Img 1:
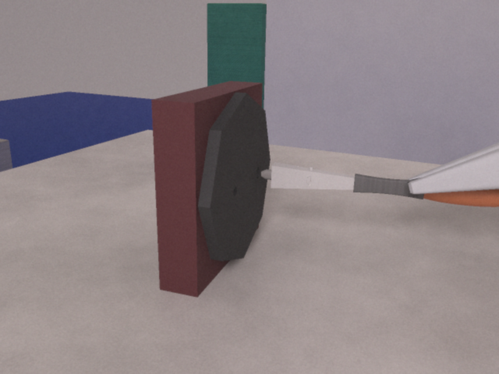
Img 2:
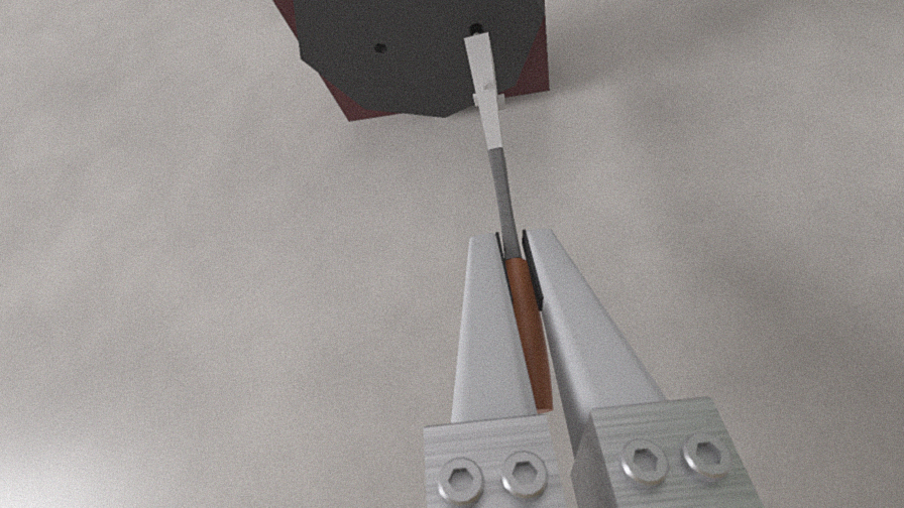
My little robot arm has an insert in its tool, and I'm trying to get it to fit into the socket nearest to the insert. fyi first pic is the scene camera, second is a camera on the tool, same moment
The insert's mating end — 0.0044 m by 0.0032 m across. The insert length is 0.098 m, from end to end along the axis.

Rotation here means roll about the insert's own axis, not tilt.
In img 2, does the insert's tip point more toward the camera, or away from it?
away
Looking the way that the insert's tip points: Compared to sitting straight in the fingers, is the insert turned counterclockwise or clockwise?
counterclockwise
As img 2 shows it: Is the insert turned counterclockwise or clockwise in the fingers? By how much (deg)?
counterclockwise, 11°
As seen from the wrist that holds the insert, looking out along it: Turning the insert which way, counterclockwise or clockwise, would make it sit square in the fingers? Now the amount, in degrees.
clockwise, 11°
